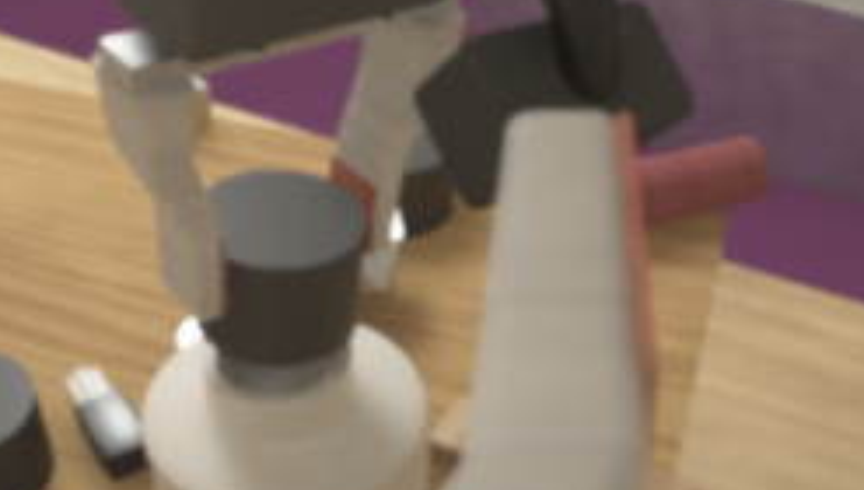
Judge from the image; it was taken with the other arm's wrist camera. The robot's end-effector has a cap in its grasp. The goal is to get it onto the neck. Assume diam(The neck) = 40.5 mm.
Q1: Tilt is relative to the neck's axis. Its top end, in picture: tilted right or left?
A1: right

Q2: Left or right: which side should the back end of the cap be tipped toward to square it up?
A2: Left

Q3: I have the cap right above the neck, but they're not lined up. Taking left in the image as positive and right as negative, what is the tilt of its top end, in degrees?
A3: -6°

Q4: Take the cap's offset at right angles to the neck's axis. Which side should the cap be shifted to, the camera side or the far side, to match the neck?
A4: The camera side, 5 mm.

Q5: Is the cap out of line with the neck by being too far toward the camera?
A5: No

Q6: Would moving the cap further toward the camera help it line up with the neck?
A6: Yes
